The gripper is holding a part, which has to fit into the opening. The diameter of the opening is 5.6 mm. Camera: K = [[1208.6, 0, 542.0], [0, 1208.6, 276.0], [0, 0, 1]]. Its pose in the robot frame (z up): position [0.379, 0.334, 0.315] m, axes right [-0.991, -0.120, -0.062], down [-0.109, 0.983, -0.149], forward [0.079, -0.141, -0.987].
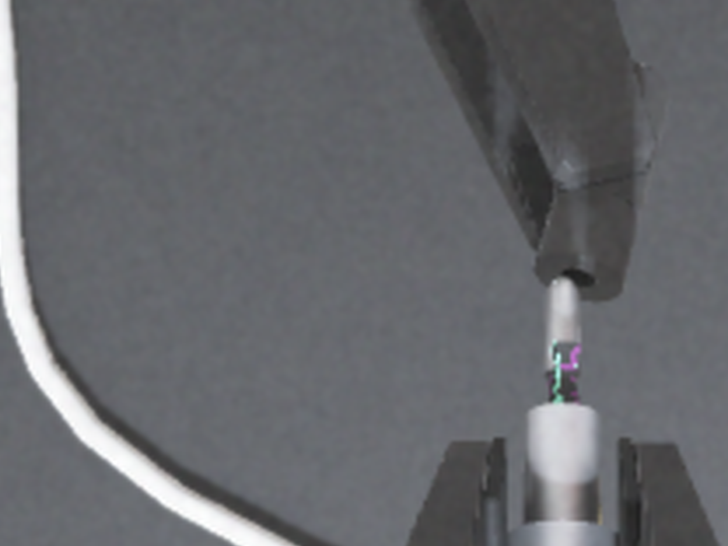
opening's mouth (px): (578, 278)
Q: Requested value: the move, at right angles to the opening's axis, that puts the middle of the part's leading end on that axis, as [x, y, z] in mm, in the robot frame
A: [-0.1, 5.9, -15.2]
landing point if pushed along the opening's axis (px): (578, 223)
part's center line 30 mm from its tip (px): (562, 484)
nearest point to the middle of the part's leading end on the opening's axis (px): (563, 334)
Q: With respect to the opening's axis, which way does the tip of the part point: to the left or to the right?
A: left
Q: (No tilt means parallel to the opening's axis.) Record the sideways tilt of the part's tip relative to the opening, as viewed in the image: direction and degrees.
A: Left, 14°
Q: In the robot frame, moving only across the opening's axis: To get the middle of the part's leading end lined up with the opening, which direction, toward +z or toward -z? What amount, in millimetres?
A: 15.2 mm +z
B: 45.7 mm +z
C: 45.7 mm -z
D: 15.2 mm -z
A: D
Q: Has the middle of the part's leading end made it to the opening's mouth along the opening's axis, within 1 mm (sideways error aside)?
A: no
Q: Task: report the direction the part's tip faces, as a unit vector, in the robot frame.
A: [0.13, -0.93, -0.34]
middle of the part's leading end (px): (562, 283)
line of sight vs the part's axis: 62°
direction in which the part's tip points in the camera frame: [0.01, -0.88, 0.48]
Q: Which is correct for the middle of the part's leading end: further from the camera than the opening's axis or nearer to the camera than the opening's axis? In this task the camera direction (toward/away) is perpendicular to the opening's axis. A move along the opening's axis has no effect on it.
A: nearer
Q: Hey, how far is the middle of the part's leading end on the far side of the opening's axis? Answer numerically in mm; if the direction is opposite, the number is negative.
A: -16.2
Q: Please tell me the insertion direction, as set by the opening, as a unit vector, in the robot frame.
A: [-0.11, -0.93, -0.36]
